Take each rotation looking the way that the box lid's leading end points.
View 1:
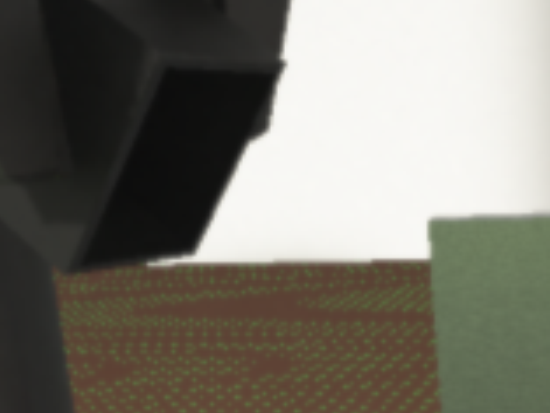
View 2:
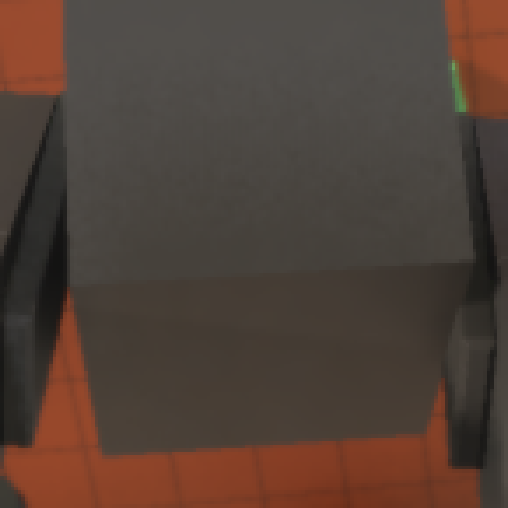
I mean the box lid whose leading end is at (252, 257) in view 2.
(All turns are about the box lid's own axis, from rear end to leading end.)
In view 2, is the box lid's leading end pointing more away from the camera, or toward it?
away
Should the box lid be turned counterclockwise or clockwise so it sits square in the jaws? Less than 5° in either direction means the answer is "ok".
clockwise
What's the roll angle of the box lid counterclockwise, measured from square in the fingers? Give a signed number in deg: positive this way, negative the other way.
+7
